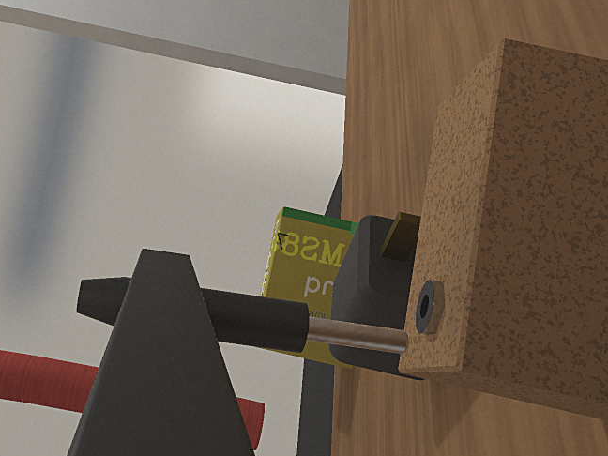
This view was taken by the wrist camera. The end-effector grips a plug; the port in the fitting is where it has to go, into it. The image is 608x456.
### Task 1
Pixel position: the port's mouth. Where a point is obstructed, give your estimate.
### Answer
(424, 306)
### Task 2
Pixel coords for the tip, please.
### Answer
(405, 342)
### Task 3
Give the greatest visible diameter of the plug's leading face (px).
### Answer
17
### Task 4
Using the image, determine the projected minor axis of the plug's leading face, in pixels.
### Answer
6
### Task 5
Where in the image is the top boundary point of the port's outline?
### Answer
(427, 294)
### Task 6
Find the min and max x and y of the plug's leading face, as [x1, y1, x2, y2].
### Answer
[402, 334, 408, 350]
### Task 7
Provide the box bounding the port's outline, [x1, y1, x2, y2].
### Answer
[420, 294, 429, 318]
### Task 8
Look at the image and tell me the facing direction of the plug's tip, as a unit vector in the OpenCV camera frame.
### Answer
[0.99, 0.15, 0.07]
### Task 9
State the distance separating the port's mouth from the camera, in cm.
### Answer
15.3 cm
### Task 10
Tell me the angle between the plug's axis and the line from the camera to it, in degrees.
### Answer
69
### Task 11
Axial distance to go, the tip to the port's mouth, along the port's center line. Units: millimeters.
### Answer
5 mm
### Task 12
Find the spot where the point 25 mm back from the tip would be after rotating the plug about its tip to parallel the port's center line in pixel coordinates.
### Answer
(261, 309)
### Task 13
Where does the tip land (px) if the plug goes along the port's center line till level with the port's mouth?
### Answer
(436, 349)
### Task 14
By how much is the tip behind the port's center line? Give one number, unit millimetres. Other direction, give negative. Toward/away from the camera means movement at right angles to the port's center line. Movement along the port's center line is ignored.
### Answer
-11
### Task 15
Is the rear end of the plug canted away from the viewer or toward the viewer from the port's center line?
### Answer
toward
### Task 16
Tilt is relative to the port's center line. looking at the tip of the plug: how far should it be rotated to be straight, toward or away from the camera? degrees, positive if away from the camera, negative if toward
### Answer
-6°
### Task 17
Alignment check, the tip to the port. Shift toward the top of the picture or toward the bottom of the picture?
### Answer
up
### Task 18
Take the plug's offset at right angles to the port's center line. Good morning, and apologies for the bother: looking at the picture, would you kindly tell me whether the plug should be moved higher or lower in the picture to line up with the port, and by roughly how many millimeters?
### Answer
Higher, by 7 mm
